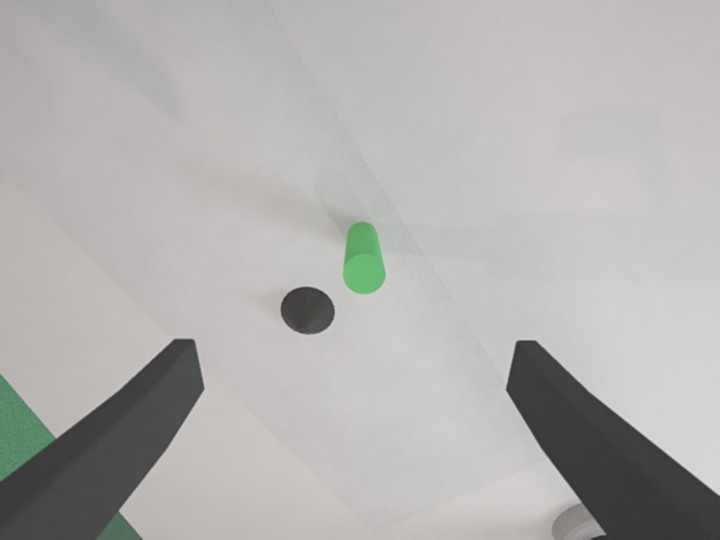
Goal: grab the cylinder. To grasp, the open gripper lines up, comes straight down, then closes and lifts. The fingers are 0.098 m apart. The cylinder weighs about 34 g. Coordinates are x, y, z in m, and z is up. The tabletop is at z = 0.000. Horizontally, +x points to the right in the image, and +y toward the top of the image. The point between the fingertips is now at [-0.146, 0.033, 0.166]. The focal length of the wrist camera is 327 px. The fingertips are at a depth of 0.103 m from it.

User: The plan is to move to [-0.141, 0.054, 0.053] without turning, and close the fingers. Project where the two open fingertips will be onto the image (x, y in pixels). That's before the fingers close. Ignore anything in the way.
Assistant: [283, 220] and [443, 222]

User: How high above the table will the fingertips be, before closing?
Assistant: 0.053 m

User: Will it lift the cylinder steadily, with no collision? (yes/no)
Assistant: no

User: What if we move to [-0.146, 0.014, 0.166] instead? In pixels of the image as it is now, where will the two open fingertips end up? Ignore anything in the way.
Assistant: [210, 413] and [500, 413]

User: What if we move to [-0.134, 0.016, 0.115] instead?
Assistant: [279, 326] and [483, 327]
